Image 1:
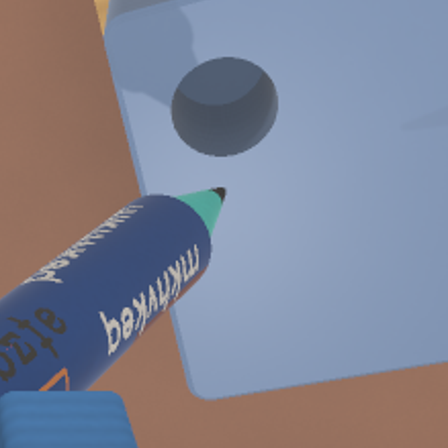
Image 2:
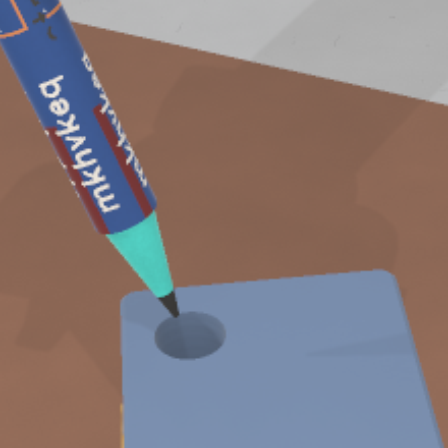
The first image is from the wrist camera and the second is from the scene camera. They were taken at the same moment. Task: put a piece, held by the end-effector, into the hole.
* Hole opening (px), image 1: [224, 107]

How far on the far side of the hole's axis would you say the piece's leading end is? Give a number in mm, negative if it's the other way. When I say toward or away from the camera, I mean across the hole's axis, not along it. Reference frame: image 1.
8
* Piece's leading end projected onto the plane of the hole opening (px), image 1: [218, 160]
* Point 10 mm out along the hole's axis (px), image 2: [186, 296]
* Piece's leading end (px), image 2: [176, 315]

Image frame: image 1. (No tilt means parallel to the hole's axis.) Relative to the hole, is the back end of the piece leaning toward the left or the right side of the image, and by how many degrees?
Toward the left side, 19 degrees

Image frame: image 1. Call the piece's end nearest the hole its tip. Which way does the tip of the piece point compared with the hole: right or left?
Right

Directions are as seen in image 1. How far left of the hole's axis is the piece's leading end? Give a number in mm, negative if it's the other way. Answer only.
2

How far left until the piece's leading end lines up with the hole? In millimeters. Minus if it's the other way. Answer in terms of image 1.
-2
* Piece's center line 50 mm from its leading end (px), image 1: [67, 323]
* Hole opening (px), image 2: [190, 335]
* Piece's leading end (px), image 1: [221, 191]

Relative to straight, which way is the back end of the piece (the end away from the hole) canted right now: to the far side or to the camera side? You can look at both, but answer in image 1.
Camera side

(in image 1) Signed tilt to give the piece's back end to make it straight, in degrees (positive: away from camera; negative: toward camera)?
+9°
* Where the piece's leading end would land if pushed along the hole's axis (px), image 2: [181, 361]
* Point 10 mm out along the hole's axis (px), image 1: [227, 131]
